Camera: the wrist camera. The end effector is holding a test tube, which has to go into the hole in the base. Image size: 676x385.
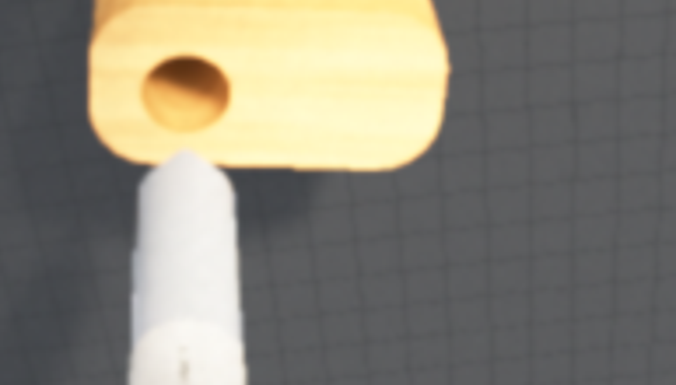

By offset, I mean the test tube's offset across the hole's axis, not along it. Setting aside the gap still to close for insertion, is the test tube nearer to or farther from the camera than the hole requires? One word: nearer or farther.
farther

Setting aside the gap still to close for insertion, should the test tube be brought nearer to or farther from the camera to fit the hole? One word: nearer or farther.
nearer

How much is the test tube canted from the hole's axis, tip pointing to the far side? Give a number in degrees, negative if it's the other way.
3

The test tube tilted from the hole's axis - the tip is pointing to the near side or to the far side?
Far side

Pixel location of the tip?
x=185, y=159

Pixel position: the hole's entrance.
x=185, y=94

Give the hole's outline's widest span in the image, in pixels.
92 px

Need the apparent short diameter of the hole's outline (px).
78 px

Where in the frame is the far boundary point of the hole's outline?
x=186, y=133

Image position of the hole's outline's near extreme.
x=185, y=54

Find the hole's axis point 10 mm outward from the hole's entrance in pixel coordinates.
x=186, y=127

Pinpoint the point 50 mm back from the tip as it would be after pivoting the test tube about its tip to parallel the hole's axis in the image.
x=187, y=371

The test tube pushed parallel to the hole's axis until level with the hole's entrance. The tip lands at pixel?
x=184, y=122
